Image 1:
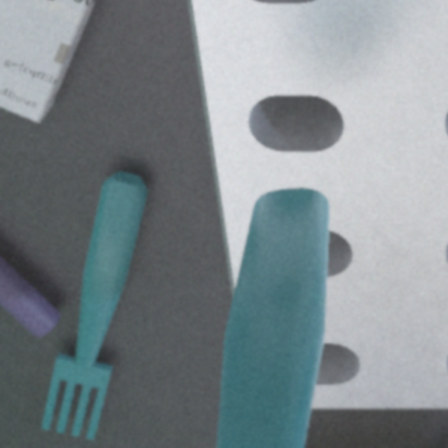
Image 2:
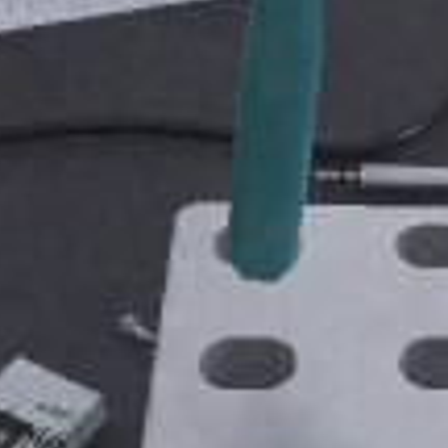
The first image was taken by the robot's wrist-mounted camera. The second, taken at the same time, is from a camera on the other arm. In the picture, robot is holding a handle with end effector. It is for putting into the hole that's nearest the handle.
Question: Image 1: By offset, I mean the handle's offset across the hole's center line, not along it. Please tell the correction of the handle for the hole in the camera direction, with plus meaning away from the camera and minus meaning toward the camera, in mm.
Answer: +1.4 mm
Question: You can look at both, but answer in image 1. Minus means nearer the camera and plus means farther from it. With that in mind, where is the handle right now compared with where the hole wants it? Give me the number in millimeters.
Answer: -1.4 mm
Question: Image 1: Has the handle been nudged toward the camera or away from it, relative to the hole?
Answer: Toward it
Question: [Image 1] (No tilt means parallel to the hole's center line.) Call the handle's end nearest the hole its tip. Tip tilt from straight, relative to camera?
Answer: 15° away from the camera.
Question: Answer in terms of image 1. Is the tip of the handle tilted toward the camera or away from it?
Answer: away
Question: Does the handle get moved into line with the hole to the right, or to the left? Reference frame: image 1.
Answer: left
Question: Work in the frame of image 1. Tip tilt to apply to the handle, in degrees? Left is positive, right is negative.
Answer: -3°
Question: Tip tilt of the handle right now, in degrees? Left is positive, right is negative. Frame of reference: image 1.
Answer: +3°
